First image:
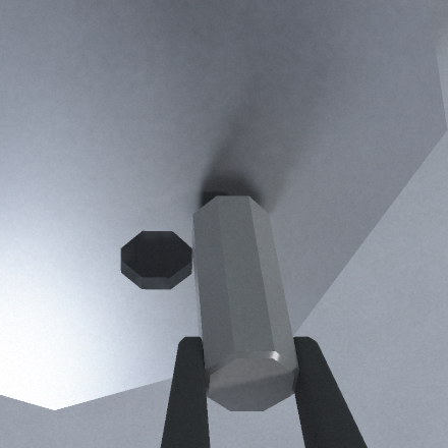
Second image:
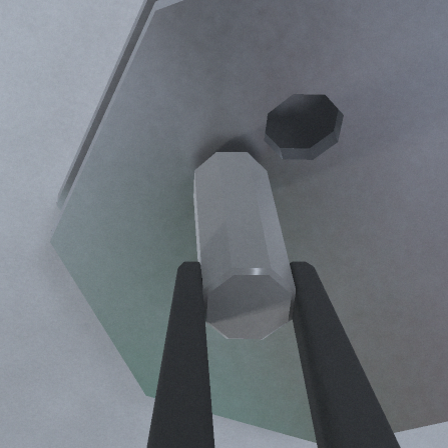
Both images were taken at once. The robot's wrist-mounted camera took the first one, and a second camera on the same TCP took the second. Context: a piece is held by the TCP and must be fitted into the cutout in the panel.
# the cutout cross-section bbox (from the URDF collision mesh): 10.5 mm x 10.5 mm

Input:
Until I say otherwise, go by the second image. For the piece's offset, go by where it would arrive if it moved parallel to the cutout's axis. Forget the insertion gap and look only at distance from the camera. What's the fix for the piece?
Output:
Move it toward the camera.
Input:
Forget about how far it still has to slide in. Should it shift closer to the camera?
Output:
Yes
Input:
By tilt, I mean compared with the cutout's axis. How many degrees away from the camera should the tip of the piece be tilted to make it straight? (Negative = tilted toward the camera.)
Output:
-6°
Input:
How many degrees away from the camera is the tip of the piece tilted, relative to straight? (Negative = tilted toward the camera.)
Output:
6°
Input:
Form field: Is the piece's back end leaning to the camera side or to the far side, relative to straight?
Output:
The back end leans 6° to the camera side.
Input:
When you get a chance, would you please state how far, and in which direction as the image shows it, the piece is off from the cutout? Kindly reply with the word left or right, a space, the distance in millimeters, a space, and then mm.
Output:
left 11.7 mm
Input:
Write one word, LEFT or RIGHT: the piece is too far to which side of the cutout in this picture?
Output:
LEFT
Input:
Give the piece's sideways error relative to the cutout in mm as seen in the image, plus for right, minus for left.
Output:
-11.7 mm
